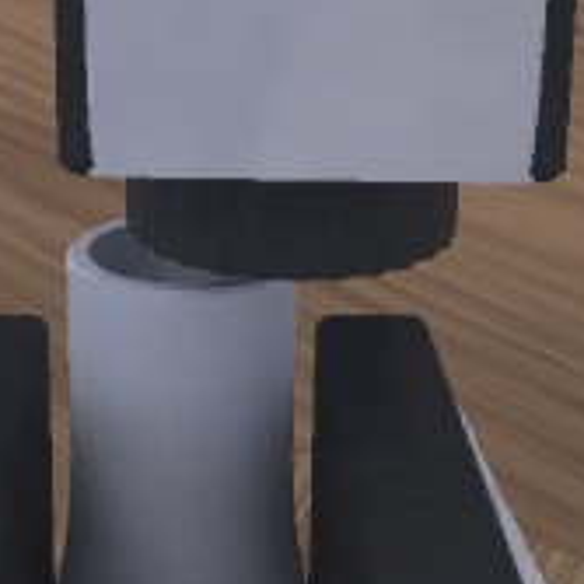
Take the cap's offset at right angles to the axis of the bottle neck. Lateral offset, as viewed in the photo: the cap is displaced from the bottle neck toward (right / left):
Right
